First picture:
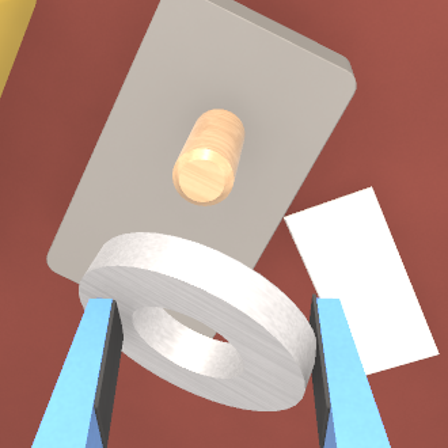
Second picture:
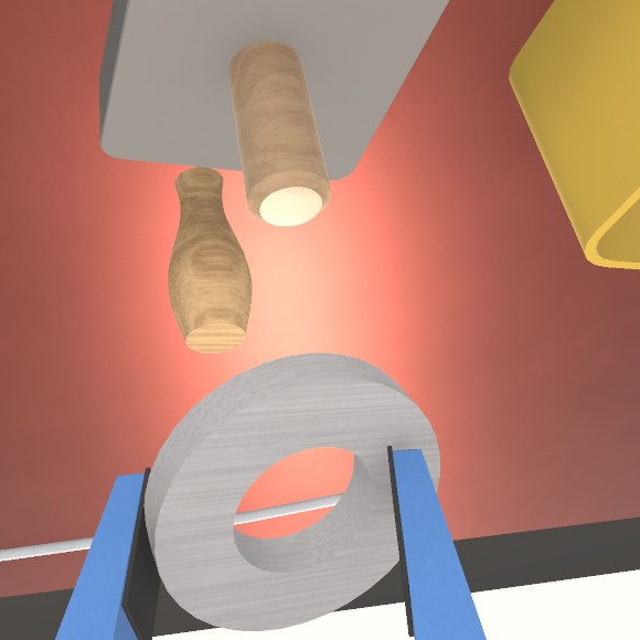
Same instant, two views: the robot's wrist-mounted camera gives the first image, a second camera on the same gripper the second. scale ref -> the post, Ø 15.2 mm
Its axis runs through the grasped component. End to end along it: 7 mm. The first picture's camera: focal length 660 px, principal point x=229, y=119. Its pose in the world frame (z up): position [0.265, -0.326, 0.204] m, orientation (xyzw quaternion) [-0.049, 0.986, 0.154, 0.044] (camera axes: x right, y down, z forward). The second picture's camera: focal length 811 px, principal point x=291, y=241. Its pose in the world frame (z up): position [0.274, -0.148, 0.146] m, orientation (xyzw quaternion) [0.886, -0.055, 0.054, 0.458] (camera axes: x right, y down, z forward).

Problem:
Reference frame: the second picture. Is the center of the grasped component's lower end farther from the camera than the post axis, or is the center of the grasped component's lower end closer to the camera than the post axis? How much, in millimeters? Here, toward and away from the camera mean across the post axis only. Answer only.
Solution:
2.4 mm closer
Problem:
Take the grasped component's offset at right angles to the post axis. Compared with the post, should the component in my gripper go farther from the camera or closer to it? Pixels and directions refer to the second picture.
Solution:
It should go farther from the camera.
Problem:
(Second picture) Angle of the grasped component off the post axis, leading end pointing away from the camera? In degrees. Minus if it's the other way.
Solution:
+28
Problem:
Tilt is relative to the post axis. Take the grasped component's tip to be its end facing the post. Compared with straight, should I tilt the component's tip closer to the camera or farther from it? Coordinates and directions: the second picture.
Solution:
Closer to the camera.
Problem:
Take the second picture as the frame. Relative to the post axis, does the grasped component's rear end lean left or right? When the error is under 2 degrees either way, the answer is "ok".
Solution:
right
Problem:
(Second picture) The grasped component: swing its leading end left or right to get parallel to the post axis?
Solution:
right
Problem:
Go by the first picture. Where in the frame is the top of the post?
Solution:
x=201, y=180
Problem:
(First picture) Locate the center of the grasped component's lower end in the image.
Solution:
x=203, y=309
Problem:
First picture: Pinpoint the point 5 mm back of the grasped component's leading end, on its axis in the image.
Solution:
x=191, y=334
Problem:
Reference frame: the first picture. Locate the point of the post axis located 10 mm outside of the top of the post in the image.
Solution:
x=195, y=197
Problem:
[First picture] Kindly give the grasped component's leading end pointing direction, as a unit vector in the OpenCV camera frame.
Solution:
[0.39, -0.66, 0.64]
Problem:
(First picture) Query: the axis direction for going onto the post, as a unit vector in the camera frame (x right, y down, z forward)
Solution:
[0.10, -0.30, 0.95]
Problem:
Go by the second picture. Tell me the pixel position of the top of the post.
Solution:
x=291, y=207
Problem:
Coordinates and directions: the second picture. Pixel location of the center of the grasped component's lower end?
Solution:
x=288, y=479
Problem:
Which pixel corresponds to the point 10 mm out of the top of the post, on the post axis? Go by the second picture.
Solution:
x=299, y=253
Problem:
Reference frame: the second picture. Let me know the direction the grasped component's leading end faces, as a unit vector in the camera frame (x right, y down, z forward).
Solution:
[-0.36, -0.38, 0.85]
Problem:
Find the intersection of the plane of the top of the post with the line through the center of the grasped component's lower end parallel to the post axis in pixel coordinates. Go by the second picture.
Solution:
x=247, y=206
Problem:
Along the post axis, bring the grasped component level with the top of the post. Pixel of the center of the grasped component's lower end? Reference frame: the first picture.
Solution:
x=232, y=192
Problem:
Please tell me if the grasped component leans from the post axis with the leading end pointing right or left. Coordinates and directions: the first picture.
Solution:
right
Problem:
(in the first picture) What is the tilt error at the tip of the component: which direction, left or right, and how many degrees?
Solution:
Right, 10°
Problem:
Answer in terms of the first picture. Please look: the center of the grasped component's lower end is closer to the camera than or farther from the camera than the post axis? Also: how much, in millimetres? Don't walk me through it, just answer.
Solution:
0.7 mm farther
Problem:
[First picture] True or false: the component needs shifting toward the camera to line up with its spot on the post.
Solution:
True
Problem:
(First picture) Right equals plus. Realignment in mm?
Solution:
-7.8 mm
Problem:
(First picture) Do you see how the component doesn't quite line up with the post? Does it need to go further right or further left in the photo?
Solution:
It needs to go further left.
